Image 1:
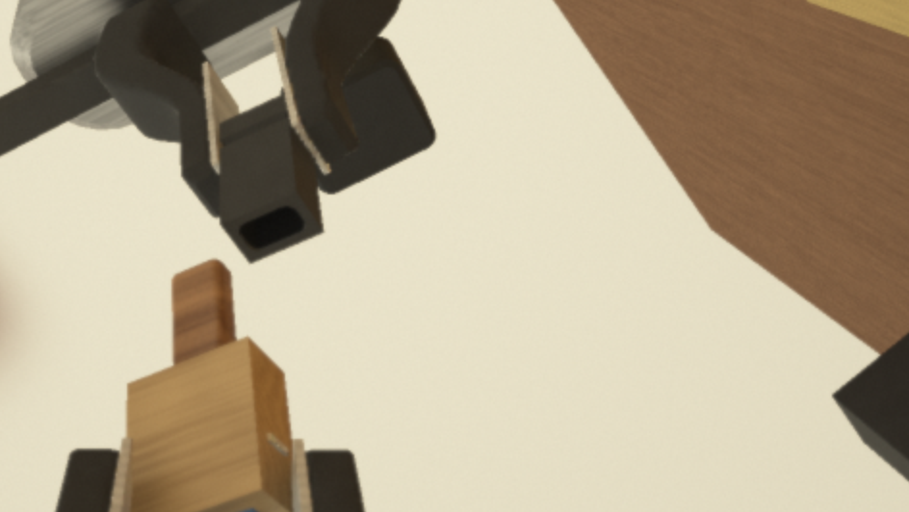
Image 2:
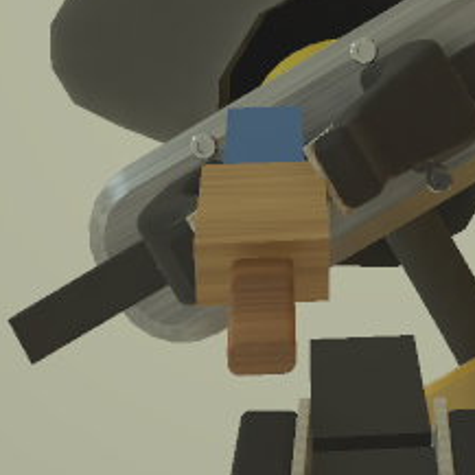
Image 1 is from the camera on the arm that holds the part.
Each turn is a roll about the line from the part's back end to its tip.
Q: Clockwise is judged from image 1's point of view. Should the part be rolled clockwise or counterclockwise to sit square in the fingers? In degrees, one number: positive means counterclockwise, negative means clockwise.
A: -31
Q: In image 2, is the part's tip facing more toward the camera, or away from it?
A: toward
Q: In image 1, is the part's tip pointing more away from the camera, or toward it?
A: away
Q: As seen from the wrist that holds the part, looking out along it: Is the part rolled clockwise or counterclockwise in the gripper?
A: counterclockwise
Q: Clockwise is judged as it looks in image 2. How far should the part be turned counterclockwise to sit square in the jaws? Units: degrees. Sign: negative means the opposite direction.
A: 31
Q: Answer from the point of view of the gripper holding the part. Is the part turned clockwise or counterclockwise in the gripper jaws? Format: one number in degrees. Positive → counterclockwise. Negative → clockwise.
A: 31
